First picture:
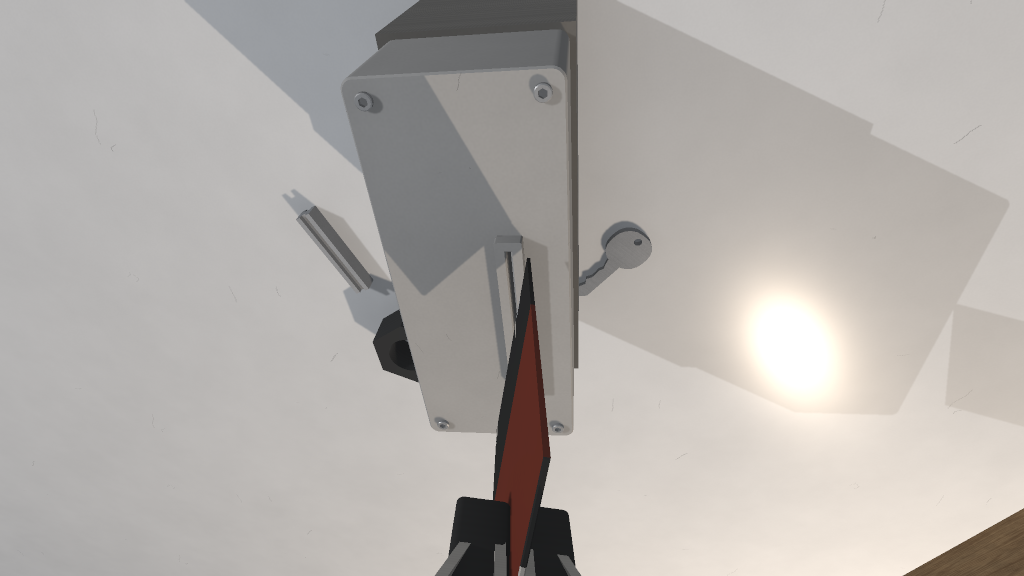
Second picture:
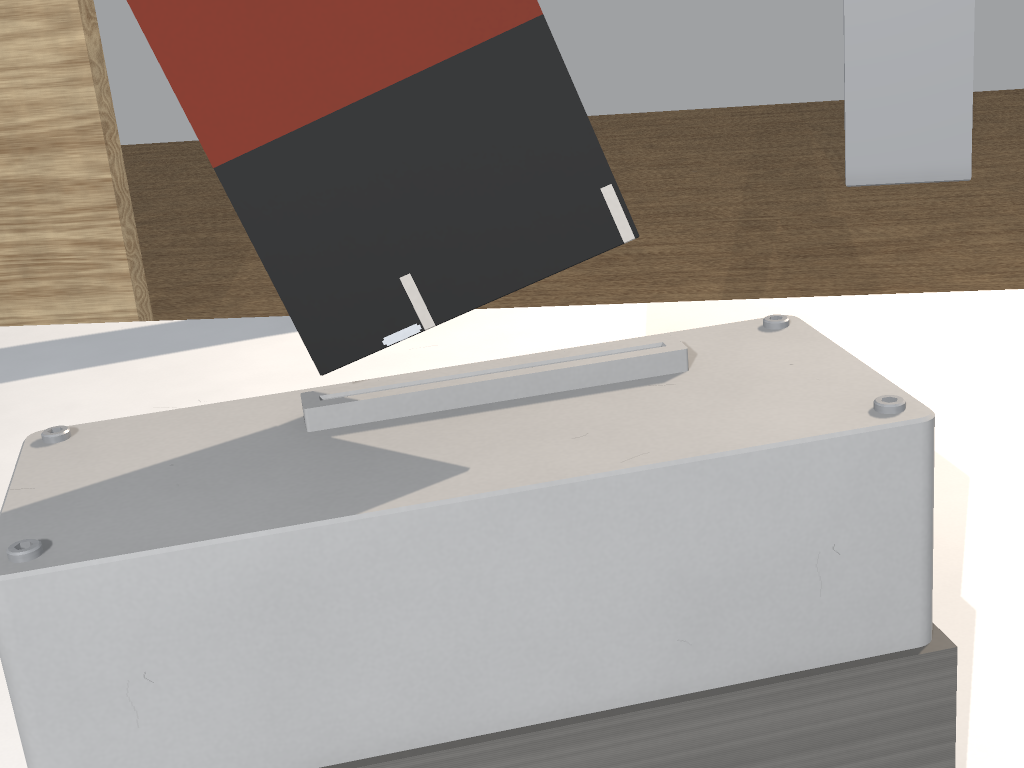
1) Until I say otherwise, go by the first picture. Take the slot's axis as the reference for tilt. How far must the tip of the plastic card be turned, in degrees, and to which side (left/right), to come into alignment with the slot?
3.3 degrees, right

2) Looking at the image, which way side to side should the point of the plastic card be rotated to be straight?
Right

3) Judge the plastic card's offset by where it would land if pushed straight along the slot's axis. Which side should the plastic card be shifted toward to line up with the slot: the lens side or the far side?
the far side

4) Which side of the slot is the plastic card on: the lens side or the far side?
the lens side

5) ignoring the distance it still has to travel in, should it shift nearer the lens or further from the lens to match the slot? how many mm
further from the lens, 1.8 mm

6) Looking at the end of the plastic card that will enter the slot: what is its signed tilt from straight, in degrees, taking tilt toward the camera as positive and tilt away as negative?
-19.2°

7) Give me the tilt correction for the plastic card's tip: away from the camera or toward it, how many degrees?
Toward the camera, 19.2°

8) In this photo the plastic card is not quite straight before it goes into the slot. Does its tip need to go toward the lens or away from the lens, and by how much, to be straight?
Toward the lens, 19.2°

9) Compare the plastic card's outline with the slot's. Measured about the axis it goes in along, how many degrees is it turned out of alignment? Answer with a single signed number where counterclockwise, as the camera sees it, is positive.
-12.8 degrees

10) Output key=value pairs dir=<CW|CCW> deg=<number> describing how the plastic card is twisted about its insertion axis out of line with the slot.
dir=CW deg=12.8
